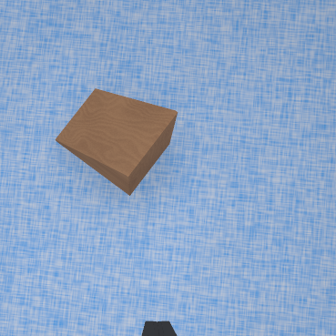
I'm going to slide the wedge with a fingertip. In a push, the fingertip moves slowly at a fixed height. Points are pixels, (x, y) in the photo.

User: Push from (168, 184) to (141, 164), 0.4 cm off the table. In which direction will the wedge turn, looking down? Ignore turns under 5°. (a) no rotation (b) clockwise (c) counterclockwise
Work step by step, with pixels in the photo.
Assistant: In the photo, it goes mostly left.
The center of mass is at (122, 141). Projected to the push's height, it's at (123, 148).
The push's line passes through the center of mass.
Pushing left, through the center of mass, slides it with almost no turn.
Answer: a
